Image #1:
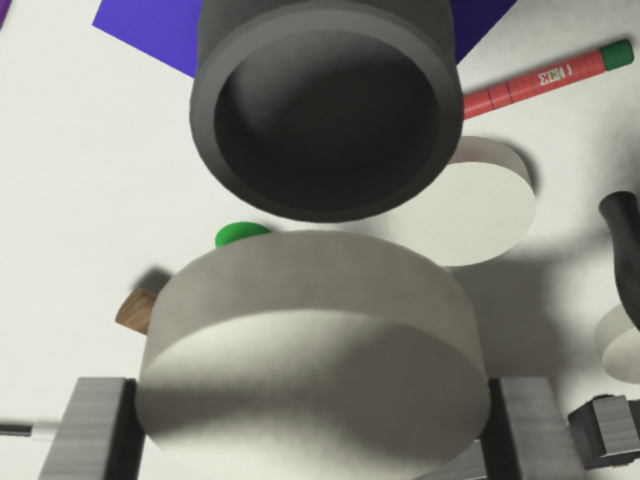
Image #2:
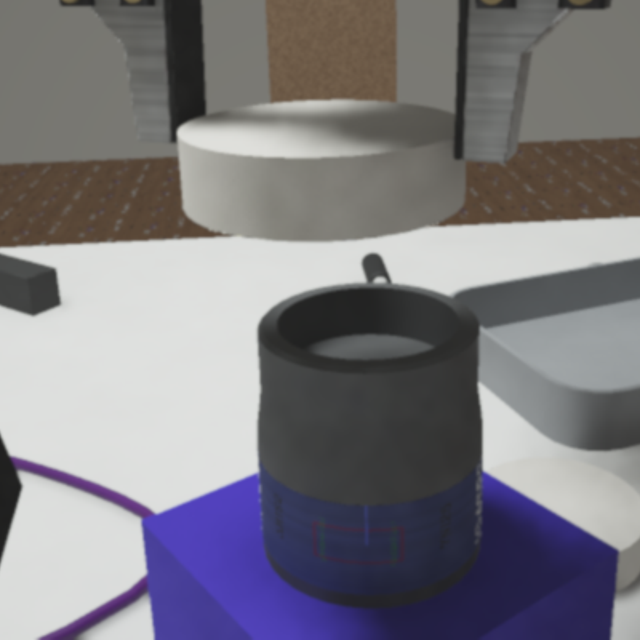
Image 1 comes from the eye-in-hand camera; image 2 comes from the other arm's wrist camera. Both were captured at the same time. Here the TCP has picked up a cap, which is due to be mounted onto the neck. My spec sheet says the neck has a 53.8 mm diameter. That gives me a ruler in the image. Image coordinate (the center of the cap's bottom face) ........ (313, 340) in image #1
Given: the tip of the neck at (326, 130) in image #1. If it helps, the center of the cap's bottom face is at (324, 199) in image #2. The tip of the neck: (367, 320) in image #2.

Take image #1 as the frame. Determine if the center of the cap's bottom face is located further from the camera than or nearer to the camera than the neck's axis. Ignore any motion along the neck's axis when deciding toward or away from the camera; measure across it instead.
Further

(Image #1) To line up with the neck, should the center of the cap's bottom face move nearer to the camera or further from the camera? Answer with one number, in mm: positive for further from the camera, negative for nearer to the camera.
-20

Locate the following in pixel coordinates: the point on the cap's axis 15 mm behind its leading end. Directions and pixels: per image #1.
(312, 414)

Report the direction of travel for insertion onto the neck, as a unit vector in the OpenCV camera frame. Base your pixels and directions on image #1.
[0.00, -0.73, 0.69]

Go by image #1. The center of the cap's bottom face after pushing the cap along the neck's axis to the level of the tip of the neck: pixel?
(313, 205)

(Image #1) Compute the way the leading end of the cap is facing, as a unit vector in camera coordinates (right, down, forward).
[0.00, -0.73, 0.69]

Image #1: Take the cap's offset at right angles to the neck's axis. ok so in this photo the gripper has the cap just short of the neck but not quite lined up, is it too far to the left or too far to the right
too far to the left

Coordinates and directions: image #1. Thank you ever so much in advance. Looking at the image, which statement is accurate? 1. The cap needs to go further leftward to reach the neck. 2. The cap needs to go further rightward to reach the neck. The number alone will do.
2

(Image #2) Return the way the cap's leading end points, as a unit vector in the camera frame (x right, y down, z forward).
[0.02, 0.94, 0.33]

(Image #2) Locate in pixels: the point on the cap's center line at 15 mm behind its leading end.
(322, 128)

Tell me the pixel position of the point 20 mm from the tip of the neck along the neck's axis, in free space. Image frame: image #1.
(327, 200)

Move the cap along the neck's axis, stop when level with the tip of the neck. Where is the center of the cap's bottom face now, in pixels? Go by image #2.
(329, 353)

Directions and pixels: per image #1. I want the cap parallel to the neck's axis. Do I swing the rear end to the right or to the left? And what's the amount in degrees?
0°
